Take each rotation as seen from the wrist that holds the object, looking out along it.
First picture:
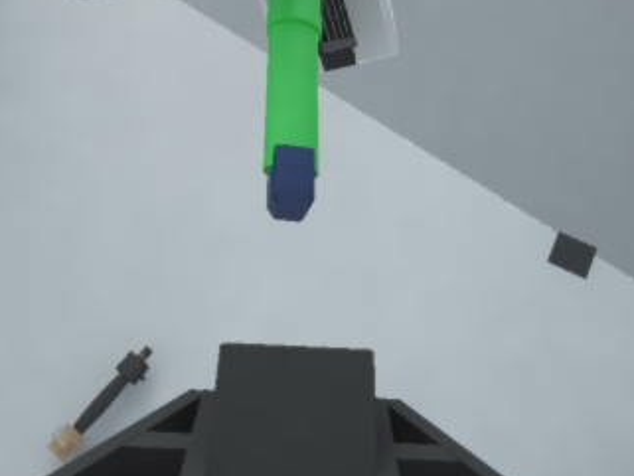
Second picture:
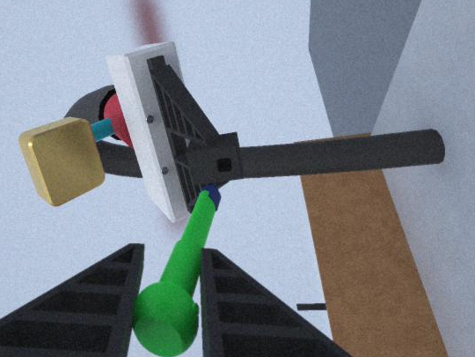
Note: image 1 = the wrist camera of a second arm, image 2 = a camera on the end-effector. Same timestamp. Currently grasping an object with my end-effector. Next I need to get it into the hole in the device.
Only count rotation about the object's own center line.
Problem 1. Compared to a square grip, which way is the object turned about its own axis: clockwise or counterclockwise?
Counterclockwise
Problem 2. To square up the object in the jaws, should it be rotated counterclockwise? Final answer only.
No
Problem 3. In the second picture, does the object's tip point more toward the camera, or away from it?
Away
